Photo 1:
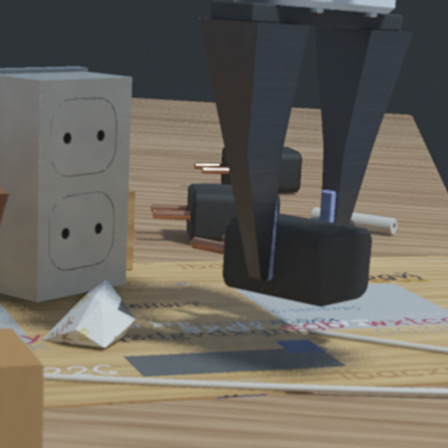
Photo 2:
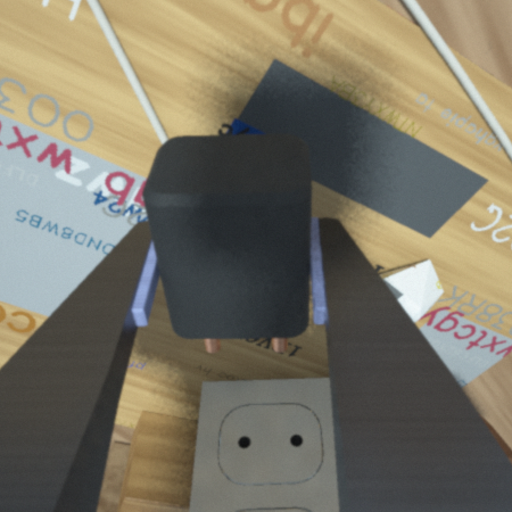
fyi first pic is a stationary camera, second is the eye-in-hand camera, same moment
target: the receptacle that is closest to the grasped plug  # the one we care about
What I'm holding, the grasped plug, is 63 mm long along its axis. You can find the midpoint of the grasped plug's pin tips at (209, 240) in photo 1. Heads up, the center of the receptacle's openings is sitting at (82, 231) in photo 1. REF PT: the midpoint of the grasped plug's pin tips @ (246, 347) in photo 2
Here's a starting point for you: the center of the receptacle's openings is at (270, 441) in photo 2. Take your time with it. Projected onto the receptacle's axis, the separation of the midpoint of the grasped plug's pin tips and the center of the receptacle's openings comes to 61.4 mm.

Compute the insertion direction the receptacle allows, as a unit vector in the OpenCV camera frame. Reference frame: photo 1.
[-0.81, -0.19, 0.56]

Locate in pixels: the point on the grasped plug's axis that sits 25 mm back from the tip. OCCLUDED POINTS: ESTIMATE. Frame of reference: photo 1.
(262, 251)

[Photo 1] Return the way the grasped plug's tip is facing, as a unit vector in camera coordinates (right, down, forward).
[-0.81, -0.19, 0.56]

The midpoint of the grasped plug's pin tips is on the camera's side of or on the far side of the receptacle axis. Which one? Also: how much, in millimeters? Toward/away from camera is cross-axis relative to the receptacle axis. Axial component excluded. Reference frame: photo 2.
4.6 mm to the camera's side

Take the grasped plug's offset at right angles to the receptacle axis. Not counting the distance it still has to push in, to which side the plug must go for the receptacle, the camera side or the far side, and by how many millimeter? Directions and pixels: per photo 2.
To the far side, 4.6 mm.

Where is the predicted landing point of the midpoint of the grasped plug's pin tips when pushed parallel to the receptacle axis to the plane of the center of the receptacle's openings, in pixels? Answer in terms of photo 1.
(91, 217)

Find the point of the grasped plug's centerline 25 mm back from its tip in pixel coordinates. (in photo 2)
(241, 286)

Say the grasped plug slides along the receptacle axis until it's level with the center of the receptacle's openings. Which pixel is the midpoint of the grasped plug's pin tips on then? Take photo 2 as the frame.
(256, 455)

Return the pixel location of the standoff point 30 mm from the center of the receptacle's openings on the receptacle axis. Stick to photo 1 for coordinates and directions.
(138, 242)

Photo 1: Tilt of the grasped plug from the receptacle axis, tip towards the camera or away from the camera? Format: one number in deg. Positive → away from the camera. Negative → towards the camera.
0.0
